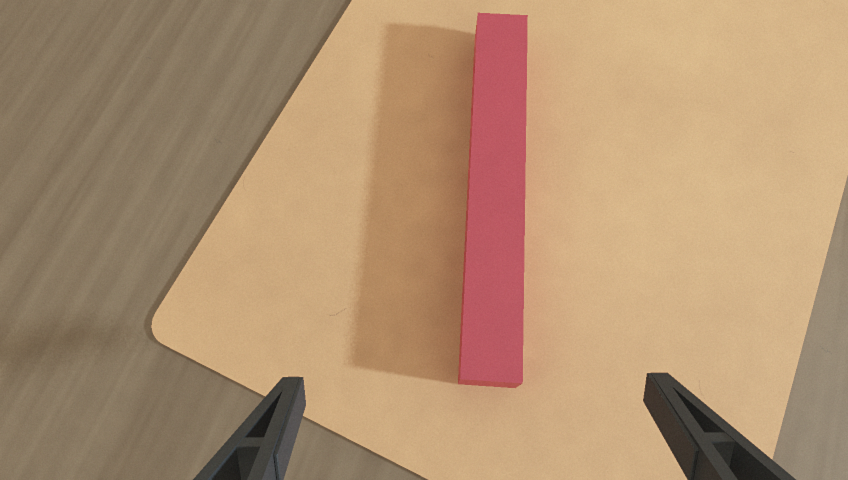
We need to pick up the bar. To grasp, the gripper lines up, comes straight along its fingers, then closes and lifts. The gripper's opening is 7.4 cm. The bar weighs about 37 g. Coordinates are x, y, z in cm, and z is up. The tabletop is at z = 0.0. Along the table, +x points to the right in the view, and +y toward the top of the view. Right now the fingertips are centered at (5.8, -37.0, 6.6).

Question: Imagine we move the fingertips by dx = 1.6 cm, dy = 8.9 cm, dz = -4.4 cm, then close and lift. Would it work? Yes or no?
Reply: No

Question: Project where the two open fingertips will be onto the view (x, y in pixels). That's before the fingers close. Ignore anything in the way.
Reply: (394, 131) and (613, 128)

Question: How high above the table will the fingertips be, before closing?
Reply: 2.1 cm

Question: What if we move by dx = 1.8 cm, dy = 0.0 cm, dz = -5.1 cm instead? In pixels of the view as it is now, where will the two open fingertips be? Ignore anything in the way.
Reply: (400, 405) and (648, 402)

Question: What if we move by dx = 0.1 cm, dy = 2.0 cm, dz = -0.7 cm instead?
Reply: (321, 307) and (629, 303)
